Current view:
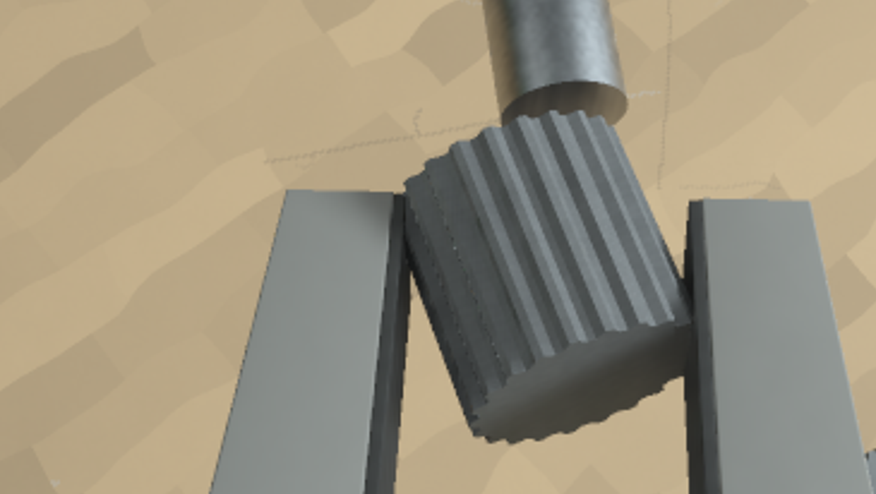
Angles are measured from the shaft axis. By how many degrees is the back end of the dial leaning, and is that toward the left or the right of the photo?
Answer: 12°, toward the right.

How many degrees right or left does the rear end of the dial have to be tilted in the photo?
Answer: 12° left.

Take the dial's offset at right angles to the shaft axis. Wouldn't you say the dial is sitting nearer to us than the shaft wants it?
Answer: No

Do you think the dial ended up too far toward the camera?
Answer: No

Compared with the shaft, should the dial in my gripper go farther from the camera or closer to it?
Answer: It should go closer to the camera.

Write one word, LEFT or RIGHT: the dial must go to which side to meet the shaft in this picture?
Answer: RIGHT
